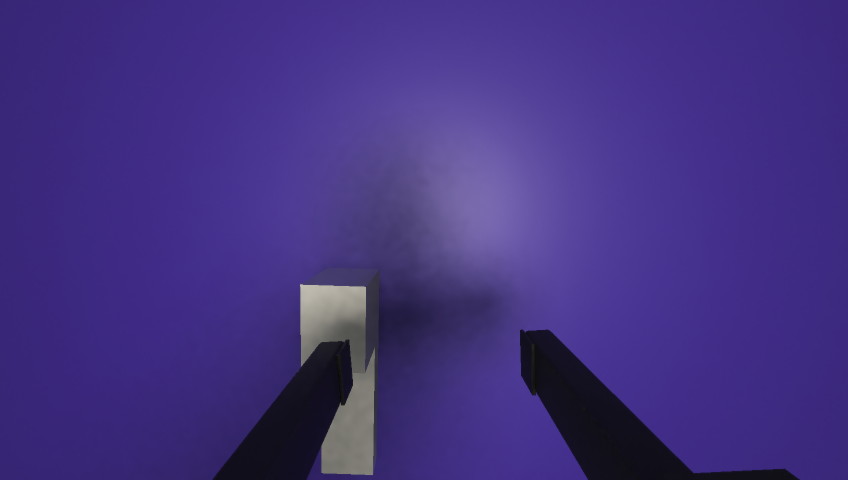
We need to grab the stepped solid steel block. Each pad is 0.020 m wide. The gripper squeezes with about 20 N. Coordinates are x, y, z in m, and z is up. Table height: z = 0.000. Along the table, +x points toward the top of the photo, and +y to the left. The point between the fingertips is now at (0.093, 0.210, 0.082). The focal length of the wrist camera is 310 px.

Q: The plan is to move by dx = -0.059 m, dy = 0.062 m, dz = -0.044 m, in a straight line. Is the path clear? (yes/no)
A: yes
